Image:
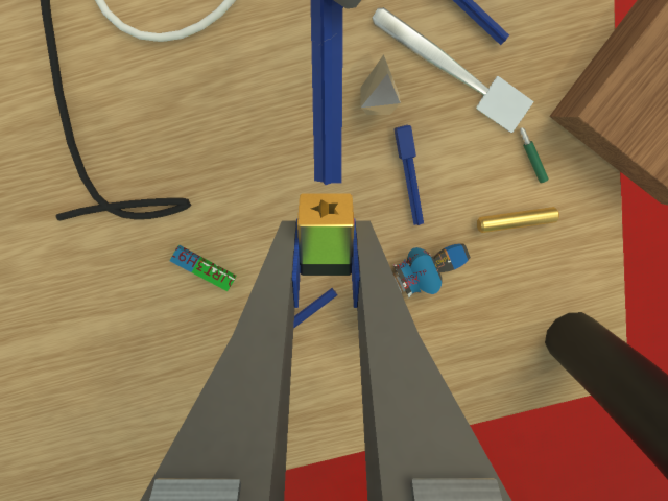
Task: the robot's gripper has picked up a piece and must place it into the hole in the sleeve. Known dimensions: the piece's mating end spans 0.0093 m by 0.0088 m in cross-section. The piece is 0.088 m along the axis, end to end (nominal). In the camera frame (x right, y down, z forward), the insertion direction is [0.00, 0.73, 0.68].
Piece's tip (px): [329, 180]
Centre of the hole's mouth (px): [325, 208]
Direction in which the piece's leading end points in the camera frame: [0.01, 0.88, 0.47]

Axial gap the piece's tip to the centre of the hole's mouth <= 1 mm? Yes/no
No
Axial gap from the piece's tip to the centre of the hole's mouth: 13 mm
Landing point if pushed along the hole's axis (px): [328, 211]

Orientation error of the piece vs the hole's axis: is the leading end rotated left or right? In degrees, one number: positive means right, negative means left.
1

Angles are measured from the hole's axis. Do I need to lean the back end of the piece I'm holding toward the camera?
Yes.

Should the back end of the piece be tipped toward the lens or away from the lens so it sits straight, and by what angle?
Toward the lens, 15°

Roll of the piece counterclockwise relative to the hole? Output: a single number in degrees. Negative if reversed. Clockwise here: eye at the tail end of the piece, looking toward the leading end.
4

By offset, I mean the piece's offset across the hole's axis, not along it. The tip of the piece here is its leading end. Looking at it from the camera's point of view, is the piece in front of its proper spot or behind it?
front
